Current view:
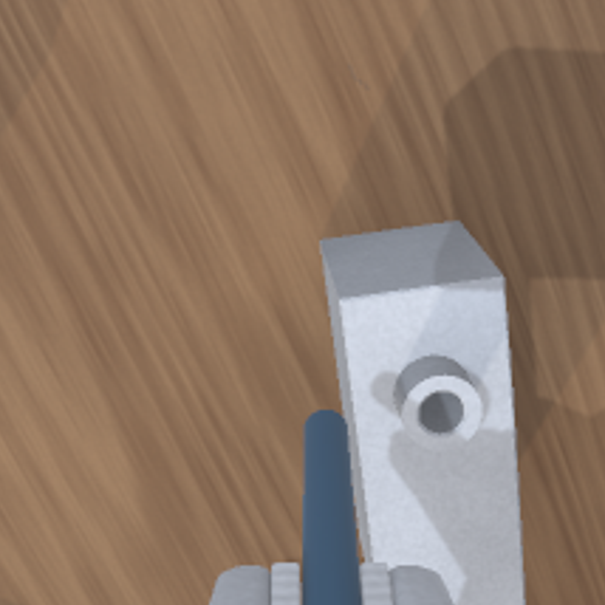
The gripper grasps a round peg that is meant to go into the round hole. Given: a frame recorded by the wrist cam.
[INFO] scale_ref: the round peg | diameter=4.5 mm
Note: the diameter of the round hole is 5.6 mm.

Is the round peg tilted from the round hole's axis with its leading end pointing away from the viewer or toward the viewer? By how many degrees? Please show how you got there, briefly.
Leading end at [325, 429]
30 mm back along its center line: [331, 570]
If it were straight, that would be at [358, 579]
The difference has a component of 16.5 px toward the viewer
At about 10.93 px/mm, that's 16.5 / 10.93 = 1.5 mm
Its tail end leans asin(1.5 / 30) = 3° that way, so its leading end points away from the viewer
Answer: away, 3°

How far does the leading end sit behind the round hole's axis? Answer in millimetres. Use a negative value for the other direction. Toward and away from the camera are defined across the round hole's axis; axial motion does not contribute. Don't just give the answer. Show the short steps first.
Leading end at [325, 429], round hole at [442, 413]
Gap along the axis ≈ 23.2 mm
Pushed straight in, it lands at [308, 352]
Its miss has a component of 100.9 px toward the viewer
Scale that way ≈ 7.68 px/mm
Offset = 100.9 / 7.68 = 13.1 mm
Answer: -13.1

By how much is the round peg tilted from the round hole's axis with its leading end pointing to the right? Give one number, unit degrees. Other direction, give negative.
+3

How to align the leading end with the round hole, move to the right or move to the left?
right
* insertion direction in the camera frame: [-0.06, -0.45, 0.89]
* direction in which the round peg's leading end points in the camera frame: [0.02, -0.42, 0.91]
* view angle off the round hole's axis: 25°
